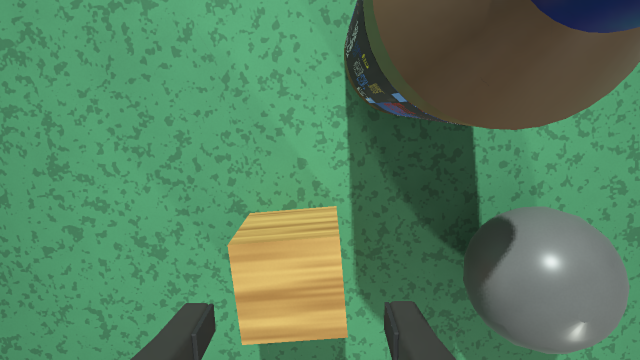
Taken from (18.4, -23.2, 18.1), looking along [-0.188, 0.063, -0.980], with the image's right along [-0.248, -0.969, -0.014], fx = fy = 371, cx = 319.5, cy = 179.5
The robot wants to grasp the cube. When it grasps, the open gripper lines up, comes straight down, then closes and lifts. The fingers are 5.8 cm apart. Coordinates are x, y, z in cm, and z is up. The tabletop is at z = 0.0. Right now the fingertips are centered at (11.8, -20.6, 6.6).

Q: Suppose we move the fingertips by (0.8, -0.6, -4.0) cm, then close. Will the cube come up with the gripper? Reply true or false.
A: false

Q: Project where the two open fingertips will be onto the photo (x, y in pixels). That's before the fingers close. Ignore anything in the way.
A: (247, 247) and (378, 246)

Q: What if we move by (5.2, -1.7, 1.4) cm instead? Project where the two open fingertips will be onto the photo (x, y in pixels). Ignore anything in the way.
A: (202, 164) and (411, 161)

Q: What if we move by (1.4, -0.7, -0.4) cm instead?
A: (225, 269) and (393, 267)

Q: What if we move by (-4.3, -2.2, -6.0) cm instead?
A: (313, 315) and (425, 314)

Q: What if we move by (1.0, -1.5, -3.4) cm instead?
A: (264, 244) and (401, 242)

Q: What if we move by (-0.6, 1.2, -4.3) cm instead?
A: (221, 280) and (347, 279)

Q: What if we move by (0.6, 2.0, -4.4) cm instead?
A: (197, 261) and (323, 260)

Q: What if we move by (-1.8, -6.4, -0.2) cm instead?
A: (407, 319) and (576, 318)
